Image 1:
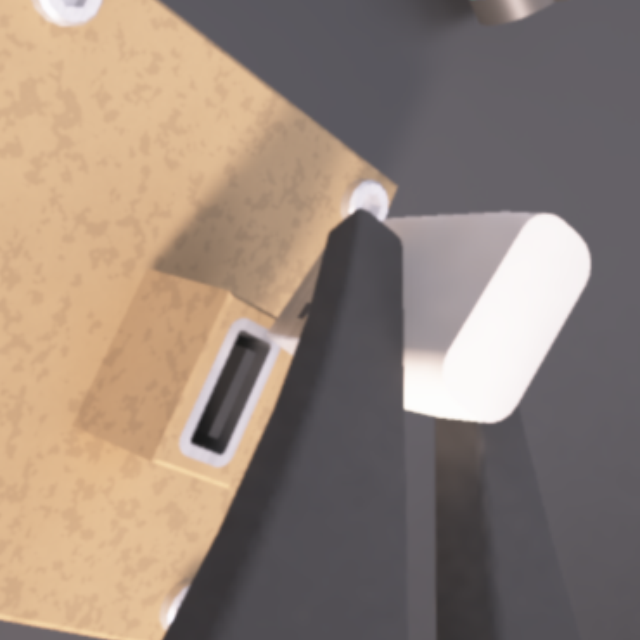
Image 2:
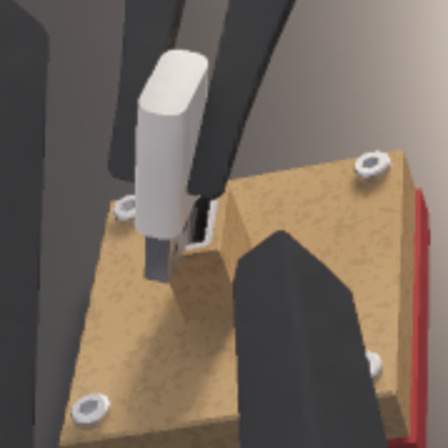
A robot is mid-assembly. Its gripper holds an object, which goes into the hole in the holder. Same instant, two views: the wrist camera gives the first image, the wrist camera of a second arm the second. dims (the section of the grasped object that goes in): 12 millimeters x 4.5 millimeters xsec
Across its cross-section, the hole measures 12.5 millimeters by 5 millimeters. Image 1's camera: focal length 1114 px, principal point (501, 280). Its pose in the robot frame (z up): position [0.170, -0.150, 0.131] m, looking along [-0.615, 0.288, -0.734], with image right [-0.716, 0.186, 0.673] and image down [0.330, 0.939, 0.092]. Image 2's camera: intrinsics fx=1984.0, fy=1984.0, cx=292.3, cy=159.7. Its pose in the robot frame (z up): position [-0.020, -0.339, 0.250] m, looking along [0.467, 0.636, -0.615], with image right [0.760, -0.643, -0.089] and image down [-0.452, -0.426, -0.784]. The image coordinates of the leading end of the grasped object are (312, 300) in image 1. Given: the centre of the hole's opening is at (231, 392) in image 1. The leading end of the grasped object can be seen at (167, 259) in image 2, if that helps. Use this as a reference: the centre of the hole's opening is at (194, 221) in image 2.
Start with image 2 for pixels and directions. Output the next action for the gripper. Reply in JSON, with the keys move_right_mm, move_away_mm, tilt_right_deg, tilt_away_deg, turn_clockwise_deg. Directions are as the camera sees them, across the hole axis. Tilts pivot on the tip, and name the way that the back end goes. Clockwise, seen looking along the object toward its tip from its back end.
{"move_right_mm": 6.9, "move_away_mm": 10.3, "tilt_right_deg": -18, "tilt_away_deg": 7, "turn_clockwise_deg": -11}
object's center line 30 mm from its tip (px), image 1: (465, 312)
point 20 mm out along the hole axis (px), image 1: (369, 442)
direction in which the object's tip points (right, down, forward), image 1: [-0.57, -0.02, 0.82]
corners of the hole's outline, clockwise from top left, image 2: (185, 200), (211, 196), (204, 242), (177, 246)
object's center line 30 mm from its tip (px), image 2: (172, 121)
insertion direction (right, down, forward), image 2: [0.27, 0.77, 0.59]
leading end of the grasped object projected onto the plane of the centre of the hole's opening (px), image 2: (171, 269)
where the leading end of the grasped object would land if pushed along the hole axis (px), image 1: (297, 296)
